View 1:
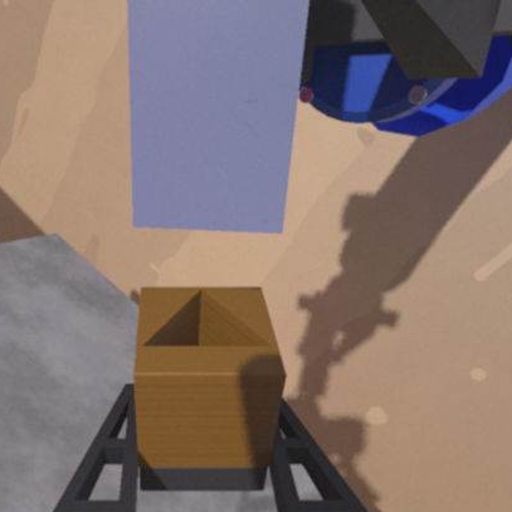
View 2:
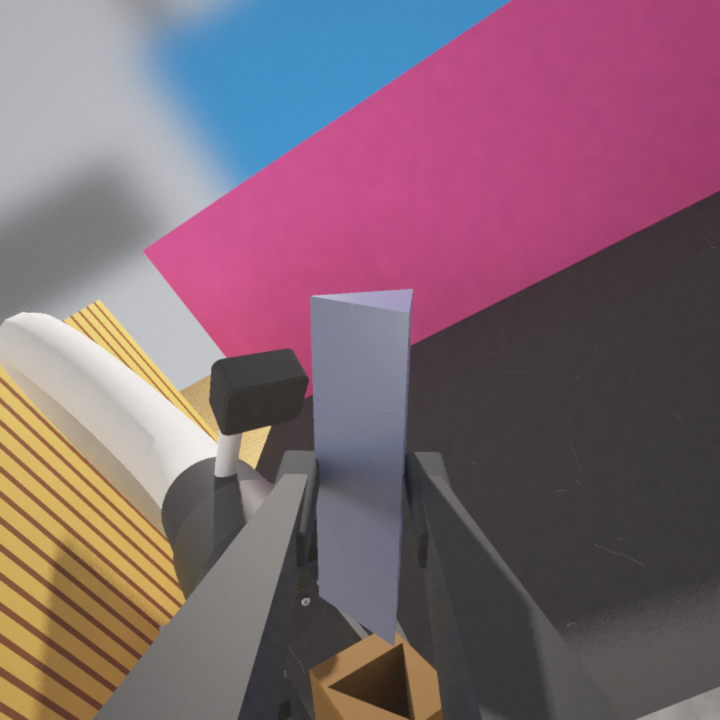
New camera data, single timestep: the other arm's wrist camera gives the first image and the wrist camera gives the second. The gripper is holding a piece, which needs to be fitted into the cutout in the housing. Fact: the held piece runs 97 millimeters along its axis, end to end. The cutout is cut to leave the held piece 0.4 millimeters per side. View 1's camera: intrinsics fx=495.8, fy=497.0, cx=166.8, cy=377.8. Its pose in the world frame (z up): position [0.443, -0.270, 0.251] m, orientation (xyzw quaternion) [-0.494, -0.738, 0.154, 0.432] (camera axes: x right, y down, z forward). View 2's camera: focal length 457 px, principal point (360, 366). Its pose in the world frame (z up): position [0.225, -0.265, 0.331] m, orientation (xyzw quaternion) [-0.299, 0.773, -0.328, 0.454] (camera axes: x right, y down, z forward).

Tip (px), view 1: (210, 222)
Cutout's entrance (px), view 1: (205, 324)
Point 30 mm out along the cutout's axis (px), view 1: (212, 203)
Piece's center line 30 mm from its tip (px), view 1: (218, 49)
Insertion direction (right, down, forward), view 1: [0.00, 0.77, 0.64]
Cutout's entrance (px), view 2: (381, 681)
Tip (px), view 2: (371, 602)
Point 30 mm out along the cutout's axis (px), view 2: (372, 597)
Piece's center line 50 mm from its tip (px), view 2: (373, 464)
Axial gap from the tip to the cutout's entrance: 0.0269 m
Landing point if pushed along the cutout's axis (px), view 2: (378, 676)
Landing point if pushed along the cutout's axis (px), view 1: (204, 329)
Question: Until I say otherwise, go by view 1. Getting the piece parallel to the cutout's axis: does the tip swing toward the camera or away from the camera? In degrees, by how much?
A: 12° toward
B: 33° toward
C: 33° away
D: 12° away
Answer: D
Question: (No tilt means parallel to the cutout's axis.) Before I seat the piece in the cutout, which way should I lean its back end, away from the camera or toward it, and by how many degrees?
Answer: Toward the camera, by 12 degrees.
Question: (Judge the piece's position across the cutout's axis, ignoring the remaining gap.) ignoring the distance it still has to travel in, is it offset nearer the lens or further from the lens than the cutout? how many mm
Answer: nearer the lens, 2.2 mm
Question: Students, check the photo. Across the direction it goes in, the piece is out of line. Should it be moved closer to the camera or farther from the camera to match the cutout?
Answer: Farther
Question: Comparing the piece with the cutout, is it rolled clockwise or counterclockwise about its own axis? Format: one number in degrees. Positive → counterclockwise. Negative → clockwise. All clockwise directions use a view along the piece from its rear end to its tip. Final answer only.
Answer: -10
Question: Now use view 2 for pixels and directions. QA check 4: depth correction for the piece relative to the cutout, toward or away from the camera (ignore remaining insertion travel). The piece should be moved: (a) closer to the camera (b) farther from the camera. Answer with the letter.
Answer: a
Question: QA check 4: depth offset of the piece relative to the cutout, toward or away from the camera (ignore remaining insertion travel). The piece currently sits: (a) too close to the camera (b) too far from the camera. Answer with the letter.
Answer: b
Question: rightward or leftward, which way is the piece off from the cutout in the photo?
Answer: leftward
